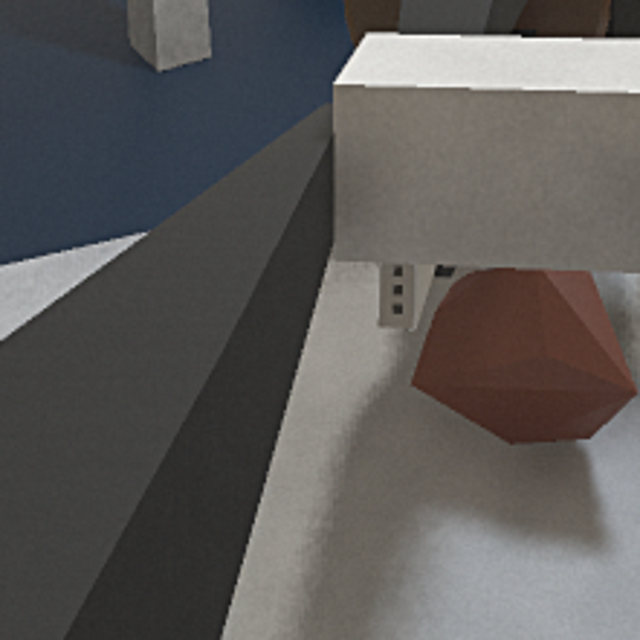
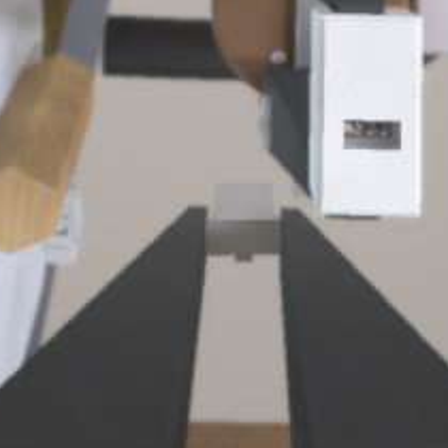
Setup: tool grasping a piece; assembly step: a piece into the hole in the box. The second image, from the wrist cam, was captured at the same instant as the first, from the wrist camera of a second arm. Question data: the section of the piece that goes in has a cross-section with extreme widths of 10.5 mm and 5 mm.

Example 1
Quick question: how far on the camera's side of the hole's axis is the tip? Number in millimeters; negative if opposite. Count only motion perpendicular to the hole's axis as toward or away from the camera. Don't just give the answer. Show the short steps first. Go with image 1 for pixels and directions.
Image 1: tip at (397, 289), hole at (485, 106)
Image 2: tip at (243, 195), hole at (372, 135)
Let g be the gap along the axis, d the offset away from image 1's camera, and s the offset to the right in image 1
s ≈ -4.5 mm
In image 1 it looks -24.3 mm out along the axis: 0.38 g - 0.93 d - 0.04 s = -24.3
In image 2 it looks -26.8 mm across the axis (right is positive): -0.96 d + 0.29 s = -26.8
Solving: g = 0.6 mm, d = 26.6 mm
Final answer: -26.6
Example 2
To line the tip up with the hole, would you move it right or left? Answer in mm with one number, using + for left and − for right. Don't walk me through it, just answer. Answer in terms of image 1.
-4.5
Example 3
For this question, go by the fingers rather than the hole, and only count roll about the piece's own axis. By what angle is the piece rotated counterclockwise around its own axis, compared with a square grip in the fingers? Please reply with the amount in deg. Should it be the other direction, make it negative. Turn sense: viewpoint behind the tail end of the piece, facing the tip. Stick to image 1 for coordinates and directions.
+1
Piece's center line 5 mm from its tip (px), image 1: (405, 268)
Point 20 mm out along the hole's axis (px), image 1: (498, 54)
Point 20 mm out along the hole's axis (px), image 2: (392, 168)
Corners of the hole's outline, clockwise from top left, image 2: (343, 119), (401, 120), (400, 150), (342, 149)
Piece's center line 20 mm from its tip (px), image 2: (243, 234)
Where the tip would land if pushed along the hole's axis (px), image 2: (243, 194)
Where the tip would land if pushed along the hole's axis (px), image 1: (397, 291)
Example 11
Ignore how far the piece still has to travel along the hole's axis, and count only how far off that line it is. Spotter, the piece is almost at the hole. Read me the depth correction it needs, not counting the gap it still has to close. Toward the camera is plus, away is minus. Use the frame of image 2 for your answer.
+4.8 mm
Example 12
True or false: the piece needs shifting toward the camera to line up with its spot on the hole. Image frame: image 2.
True
